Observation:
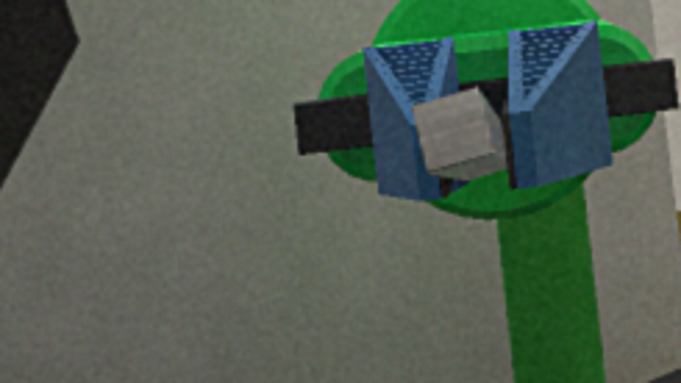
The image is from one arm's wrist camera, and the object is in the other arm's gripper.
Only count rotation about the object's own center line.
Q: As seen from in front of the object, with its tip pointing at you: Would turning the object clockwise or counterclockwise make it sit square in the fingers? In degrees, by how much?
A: clockwise, 9°
